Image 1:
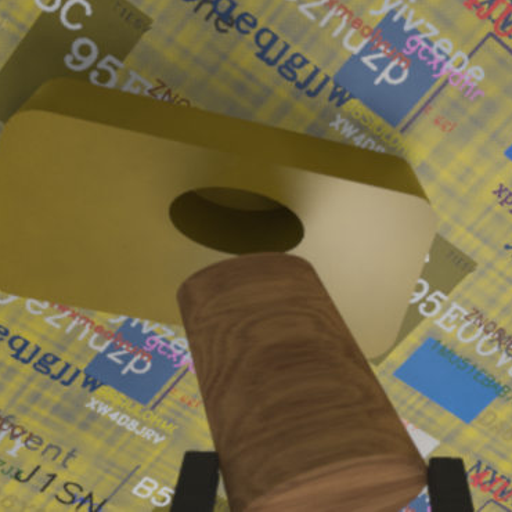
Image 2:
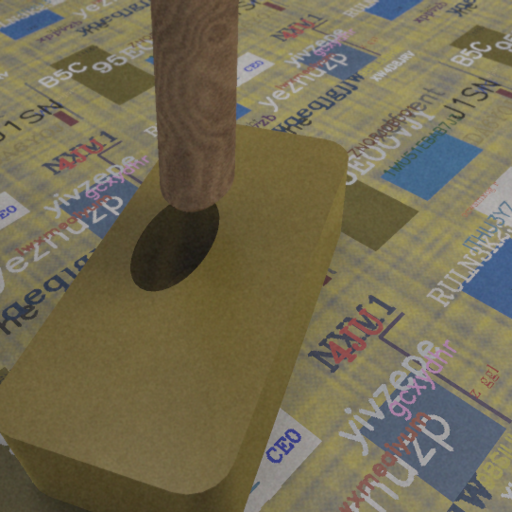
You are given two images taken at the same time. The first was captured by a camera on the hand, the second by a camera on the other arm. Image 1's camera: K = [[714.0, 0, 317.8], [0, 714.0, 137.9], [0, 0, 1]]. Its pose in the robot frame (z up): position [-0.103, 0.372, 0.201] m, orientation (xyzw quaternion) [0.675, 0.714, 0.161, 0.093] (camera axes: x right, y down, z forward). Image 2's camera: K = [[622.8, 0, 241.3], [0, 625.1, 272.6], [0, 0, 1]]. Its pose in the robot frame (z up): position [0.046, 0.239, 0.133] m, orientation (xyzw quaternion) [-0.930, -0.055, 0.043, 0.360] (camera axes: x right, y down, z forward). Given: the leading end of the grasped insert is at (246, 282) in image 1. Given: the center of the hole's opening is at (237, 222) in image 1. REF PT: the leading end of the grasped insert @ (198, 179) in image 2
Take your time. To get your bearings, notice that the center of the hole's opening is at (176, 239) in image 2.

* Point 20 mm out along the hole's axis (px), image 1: (236, 254)
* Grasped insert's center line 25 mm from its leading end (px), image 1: (268, 335)
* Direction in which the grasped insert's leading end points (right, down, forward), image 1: [-0.32, -0.39, 0.87]
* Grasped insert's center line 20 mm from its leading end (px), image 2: (197, 111)
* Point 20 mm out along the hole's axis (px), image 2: (168, 189)
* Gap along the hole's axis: 21.5 mm
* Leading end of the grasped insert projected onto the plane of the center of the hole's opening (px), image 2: (204, 233)
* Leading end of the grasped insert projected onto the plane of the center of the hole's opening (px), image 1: (247, 245)
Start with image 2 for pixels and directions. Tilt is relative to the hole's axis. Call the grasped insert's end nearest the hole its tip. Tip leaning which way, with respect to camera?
Toward the camera.
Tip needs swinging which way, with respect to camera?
Away from the camera.
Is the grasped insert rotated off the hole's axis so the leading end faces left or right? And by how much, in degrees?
6 degrees left
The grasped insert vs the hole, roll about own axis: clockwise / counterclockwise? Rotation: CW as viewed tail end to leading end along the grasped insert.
Counterclockwise
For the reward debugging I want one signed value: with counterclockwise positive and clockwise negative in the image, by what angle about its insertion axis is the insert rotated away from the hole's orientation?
15°
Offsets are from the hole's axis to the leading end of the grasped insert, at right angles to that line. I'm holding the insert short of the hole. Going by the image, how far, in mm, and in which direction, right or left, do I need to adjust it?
8.9 mm, left
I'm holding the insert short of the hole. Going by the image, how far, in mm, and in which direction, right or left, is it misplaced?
8.9 mm, right
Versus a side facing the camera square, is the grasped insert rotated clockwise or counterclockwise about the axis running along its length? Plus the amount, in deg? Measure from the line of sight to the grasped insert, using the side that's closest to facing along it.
8 degrees clockwise
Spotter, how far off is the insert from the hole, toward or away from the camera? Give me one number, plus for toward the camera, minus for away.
-0.9 mm
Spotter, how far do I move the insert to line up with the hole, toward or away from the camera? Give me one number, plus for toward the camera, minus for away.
+0.9 mm
